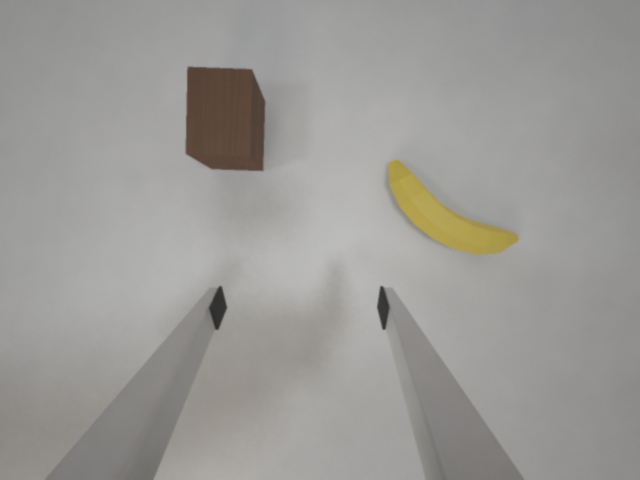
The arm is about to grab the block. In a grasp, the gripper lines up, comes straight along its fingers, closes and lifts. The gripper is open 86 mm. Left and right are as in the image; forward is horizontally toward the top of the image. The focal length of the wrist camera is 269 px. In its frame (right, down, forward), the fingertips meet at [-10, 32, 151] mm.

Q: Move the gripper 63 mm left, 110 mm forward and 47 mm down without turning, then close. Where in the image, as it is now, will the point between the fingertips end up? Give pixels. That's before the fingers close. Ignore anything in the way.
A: [218, 129]

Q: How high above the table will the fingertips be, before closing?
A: 52 mm

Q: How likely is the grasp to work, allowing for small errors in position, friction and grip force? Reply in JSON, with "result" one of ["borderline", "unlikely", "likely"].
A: {"result": "borderline"}
